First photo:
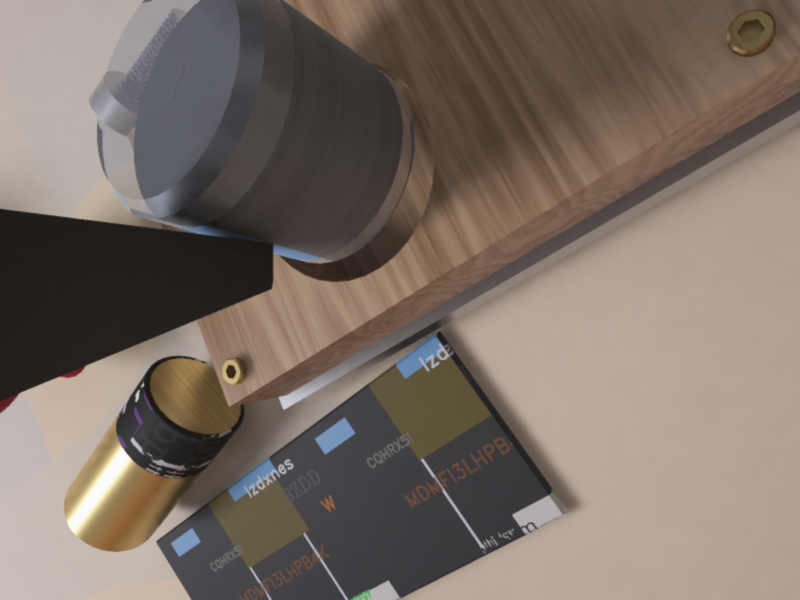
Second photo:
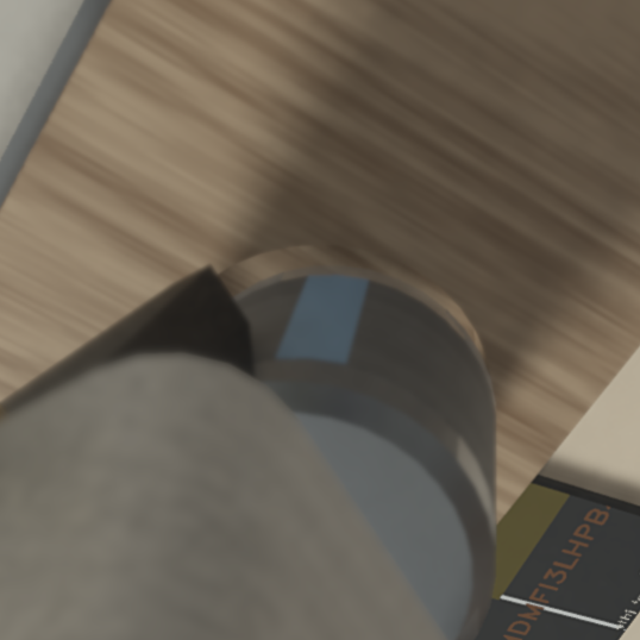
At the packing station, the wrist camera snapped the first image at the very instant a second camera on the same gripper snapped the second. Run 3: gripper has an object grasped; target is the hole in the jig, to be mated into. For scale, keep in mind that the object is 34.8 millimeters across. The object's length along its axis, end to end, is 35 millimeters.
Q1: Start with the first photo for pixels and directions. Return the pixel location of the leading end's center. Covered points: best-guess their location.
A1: [338, 167]

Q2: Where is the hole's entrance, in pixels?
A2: [336, 172]

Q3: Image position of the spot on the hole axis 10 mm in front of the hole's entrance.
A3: [301, 161]

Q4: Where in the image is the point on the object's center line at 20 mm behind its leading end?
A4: [250, 125]

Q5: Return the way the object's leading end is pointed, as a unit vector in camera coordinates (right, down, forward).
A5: [0.58, 0.14, 0.80]

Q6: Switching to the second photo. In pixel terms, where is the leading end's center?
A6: [338, 409]

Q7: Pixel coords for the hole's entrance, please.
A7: [318, 408]

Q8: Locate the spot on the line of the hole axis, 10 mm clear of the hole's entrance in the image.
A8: [321, 453]

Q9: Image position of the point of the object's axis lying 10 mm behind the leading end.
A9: [328, 448]

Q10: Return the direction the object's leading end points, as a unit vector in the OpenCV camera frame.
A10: [0.11, -0.42, 0.90]

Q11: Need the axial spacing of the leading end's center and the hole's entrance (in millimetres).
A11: 2.8

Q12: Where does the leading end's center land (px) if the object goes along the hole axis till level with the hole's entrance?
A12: [337, 397]

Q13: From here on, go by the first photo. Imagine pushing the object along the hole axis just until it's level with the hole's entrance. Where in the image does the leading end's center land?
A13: [348, 170]

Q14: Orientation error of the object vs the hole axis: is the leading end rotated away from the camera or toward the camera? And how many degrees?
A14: 8 degrees toward

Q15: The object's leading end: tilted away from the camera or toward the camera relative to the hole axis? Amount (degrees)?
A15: 8 degrees toward

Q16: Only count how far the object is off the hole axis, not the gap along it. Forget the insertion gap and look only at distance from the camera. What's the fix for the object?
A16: Move it away from the camera.

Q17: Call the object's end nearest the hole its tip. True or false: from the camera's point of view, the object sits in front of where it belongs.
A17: True

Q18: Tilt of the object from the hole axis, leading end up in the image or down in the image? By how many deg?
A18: 6 degrees down

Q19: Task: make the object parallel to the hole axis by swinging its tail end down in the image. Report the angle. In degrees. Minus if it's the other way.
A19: +6
